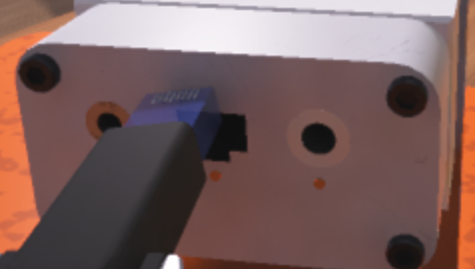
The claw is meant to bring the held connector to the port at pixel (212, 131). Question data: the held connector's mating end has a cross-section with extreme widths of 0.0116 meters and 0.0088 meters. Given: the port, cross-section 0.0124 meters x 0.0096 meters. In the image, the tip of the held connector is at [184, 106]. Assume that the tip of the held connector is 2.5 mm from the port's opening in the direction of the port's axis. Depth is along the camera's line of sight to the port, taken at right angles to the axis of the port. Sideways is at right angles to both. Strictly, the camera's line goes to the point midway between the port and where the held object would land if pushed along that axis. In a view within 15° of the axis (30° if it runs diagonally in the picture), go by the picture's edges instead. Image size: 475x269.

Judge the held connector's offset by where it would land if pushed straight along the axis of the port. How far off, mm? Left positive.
6.3 mm
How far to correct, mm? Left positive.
-6.3 mm
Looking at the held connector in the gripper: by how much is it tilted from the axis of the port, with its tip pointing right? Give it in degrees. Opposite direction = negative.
-6
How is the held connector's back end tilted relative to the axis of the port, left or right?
right
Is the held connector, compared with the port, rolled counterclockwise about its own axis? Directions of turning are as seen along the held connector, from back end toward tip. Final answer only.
yes
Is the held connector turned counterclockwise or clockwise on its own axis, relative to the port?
counterclockwise
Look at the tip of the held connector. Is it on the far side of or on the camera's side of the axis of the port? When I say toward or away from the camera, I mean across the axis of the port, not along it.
camera's side
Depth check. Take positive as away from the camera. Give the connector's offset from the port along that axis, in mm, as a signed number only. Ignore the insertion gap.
-2.4
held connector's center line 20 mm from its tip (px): [144, 175]
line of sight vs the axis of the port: 35 deg
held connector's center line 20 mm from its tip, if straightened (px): [130, 168]
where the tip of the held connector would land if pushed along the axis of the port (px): [190, 100]
